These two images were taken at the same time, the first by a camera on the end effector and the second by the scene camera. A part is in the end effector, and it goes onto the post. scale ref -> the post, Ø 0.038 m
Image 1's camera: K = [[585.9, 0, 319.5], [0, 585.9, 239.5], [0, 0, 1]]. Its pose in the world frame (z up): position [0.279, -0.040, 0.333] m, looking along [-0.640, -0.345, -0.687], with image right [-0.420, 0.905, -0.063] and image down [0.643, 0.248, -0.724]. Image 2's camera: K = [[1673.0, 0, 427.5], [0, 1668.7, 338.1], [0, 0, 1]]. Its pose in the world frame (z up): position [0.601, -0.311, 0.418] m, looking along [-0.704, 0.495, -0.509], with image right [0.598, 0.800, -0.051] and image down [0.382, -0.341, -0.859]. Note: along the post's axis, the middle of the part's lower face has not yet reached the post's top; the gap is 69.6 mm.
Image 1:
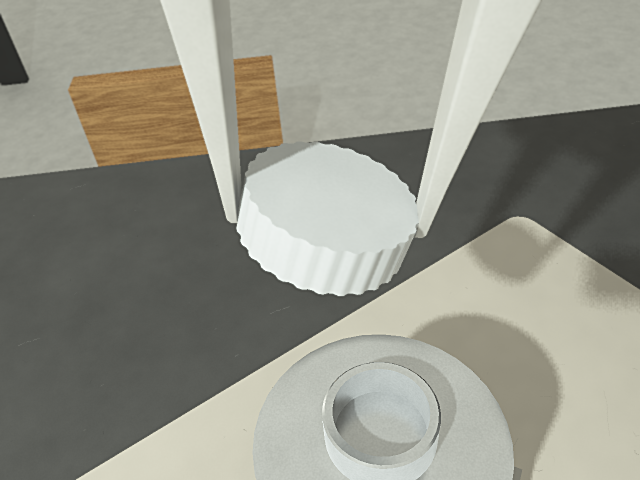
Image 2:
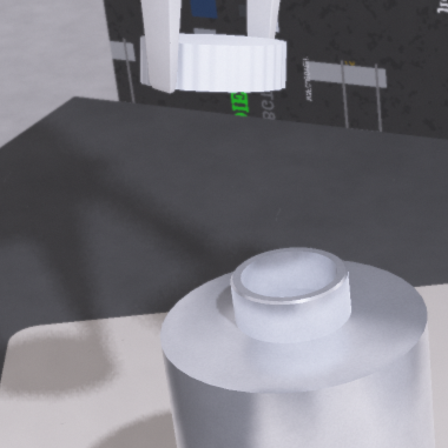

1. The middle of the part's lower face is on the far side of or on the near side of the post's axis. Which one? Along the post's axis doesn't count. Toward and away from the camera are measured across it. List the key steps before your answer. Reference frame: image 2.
Image 2: leading end at x=213, y=84, post at x=289, y=273
Image 1: leading end at x=321, y=233, post at x=381, y=410
Let g be the gap along the axis, d the offset away from image 2's camera, and s the offset to the right in image 2
s ≈ -16.5 mm
In image 2 it looks 58.3 mm out along the axis: 0.88 g + 0.47 d + 0.01 s = 58.3
In image 1 it looks -15.7 mm across the axis (right is positive): 0.75 d + 0.66 s = -15.7
Solving: g = 69.9 mm, d = -6.4 mm
Final answer: Near side

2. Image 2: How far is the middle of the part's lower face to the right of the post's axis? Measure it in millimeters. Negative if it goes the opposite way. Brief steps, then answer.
Leading end at x=213, y=84, post at x=289, y=273
Gap along the axis ≈ 69.6 mm
Pushed straight on, it lands at x=238, y=288
Its miss has a component of 51.7 px left
Scale that way ≈ 3.14 px/mm
Offset = 51.7 / 3.14 = 16.5 mm
Final answer: -16.5

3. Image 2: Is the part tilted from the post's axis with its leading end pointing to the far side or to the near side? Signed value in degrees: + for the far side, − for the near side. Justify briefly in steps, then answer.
If it were straight, the part would be seen about 69° from end-on
It's seen about 84° from end-on
Its top leans 84 - 69 = 15° to the far side, so its leading end points to the near side
Final answer: -15

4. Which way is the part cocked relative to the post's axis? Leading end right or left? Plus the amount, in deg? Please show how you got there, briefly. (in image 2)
Leading end at x=213, y=84
10 mm back along its center line: x=213, y=50
If it were straight, that would be at x=209, y=52
The difference has a component of 4.6 px right
At about 3.41 px/mm, that's 4.6 / 3.41 = 1.3 mm
Its top leans asin(1.3 / 10) = 7° that way, so its leading end points left
Final answer: Left, 7°
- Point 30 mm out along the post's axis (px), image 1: x=381, y=355
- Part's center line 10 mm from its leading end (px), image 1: x=331, y=202
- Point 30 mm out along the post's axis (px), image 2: x=280, y=189
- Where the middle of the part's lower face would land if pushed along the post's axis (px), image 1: x=334, y=386

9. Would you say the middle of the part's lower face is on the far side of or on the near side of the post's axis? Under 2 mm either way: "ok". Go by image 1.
Far side

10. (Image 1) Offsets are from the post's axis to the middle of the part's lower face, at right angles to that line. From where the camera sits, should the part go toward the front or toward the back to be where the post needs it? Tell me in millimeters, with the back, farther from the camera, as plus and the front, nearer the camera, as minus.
-9.3 mm

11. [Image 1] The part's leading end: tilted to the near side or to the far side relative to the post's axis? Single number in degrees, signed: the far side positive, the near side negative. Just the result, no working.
-3

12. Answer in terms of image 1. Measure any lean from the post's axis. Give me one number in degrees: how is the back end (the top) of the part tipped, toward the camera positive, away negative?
-3°
